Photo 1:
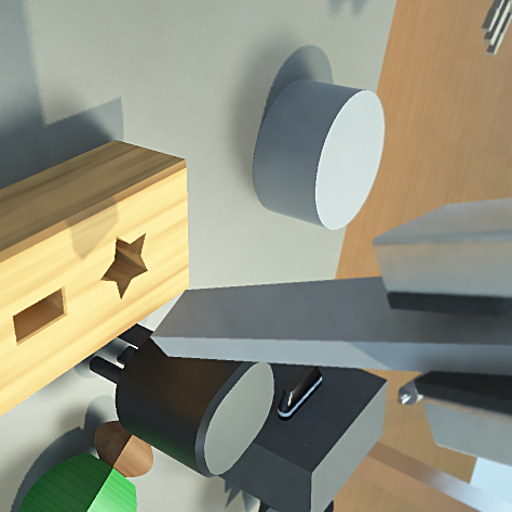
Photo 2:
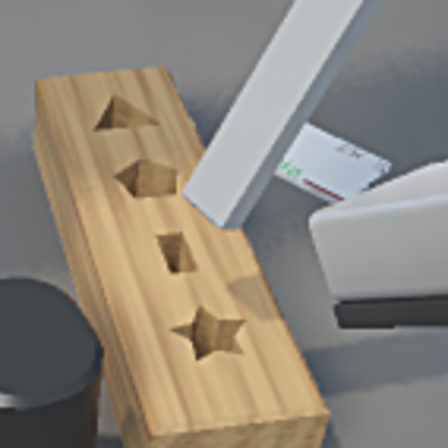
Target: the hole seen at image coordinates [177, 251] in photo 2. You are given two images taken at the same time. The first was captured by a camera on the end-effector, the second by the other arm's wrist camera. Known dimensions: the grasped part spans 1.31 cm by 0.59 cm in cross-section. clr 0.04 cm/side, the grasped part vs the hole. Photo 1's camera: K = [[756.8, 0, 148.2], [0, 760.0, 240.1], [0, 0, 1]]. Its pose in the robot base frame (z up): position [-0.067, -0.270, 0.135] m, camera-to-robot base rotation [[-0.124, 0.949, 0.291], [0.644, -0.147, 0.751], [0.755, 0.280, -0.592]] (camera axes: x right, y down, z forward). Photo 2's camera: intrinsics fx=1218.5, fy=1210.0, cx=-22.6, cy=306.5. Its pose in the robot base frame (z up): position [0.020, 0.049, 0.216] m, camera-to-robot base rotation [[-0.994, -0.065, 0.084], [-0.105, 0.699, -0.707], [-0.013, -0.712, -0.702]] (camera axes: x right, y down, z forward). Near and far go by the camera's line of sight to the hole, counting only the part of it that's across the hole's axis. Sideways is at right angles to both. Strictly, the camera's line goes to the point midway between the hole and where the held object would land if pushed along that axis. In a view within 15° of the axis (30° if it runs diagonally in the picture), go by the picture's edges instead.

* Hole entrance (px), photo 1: (40, 315)
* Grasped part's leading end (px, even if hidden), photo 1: (174, 322)
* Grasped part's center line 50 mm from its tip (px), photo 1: (356, 321)
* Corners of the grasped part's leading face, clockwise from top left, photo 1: (183, 295), (195, 309), (165, 349), (152, 336)
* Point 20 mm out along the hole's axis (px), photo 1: (108, 349)
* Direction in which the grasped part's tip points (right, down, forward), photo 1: [-0.53, 0.09, 0.84]
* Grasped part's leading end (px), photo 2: (207, 214)
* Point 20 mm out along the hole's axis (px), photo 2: (186, 184)
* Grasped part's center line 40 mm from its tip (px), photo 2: (310, 46)
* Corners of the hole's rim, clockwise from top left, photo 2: (156, 233), (183, 230), (199, 269), (171, 272)
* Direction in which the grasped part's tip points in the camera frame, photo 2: [-0.42, 0.79, 0.45]
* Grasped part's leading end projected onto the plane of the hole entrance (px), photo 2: (195, 296)
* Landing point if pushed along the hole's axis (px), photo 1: (91, 285)
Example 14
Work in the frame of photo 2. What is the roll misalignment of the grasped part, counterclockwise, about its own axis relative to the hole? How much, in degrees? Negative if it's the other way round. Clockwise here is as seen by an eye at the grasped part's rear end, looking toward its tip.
+23
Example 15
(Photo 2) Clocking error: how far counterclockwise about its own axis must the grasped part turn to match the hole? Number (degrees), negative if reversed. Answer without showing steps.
-23
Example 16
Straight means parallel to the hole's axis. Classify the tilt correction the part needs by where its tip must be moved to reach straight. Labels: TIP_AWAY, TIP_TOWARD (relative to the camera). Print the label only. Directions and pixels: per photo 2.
TIP_AWAY
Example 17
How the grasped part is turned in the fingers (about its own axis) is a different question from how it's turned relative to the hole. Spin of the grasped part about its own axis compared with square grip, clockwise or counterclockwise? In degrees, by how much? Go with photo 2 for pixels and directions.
Counterclockwise, 25 deg
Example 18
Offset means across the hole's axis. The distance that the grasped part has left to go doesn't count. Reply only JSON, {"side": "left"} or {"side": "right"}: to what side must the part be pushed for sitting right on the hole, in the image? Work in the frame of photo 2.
{"side": "left"}
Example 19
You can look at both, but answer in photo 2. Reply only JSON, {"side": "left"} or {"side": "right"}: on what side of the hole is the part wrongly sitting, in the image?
{"side": "right"}
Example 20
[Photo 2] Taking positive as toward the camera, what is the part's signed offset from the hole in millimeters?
+14.5 mm
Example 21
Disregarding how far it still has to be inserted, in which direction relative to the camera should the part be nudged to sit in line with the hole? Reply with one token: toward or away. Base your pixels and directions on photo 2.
away
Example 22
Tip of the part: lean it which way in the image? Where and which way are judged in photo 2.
Right
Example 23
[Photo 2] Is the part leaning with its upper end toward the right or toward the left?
Its upper end is leaning toward the right.
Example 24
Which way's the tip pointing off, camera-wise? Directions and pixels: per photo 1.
Away from the camera.
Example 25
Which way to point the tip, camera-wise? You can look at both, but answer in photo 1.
Toward the camera.
